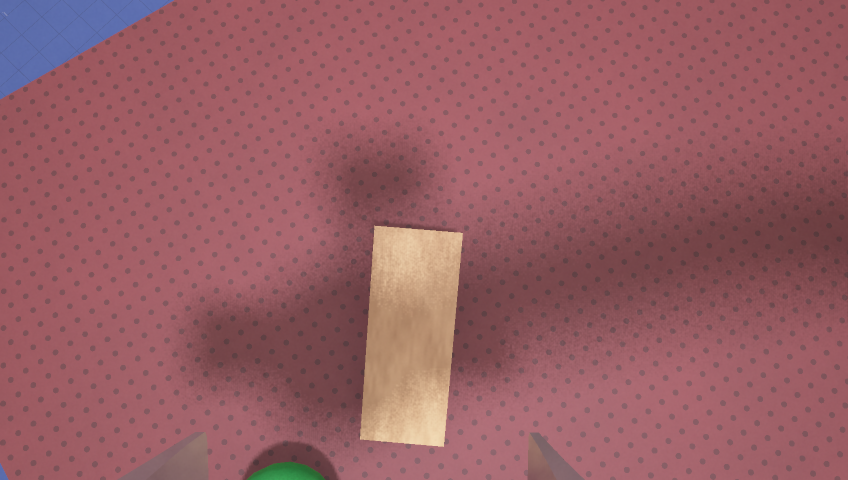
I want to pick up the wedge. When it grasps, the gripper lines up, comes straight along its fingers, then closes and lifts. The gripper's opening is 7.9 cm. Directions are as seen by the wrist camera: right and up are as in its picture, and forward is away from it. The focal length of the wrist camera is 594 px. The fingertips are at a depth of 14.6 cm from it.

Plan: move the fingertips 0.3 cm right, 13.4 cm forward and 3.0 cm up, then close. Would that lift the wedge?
Yes.

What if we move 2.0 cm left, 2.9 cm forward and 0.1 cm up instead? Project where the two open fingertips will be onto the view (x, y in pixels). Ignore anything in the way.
(176, 417) and (443, 418)
